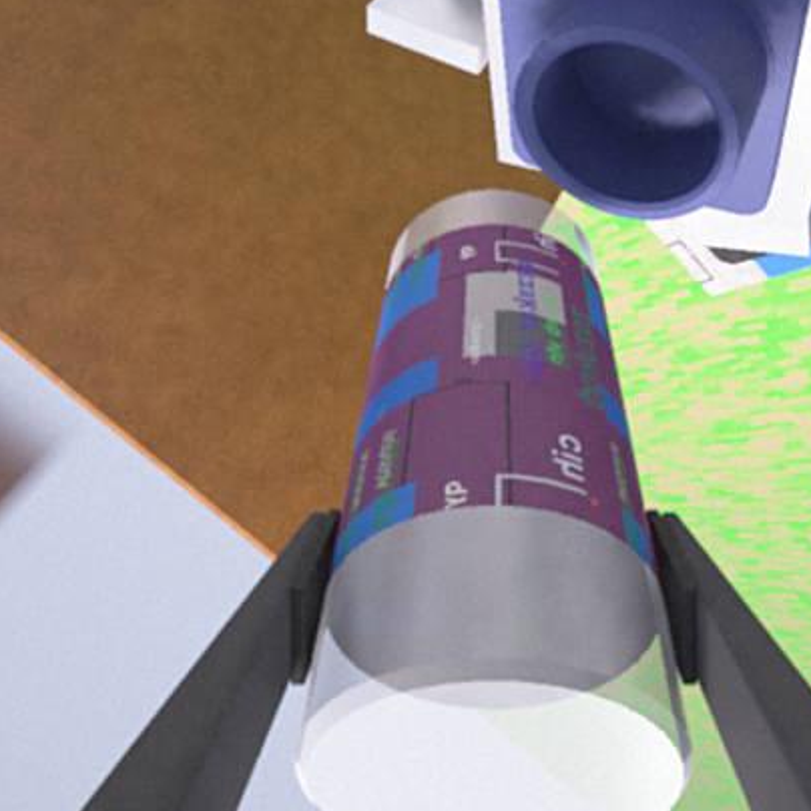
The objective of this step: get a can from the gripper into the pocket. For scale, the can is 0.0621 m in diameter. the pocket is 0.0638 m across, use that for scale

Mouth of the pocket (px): [619, 132]
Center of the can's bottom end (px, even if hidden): [493, 275]
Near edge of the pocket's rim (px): [663, 61]
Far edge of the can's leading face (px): [466, 345]
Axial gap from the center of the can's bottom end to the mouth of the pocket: 56.8 mm
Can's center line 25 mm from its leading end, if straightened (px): [455, 337]
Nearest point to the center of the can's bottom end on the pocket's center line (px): [553, 249]
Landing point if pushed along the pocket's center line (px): [563, 162]
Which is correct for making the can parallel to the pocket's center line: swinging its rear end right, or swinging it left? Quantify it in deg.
19° left
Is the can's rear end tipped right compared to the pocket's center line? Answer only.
Yes
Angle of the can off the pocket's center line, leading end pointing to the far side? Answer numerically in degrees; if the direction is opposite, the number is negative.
+22
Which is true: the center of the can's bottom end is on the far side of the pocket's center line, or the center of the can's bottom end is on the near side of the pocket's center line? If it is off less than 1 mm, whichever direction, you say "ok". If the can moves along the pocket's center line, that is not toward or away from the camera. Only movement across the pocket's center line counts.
Far side
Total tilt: 29°
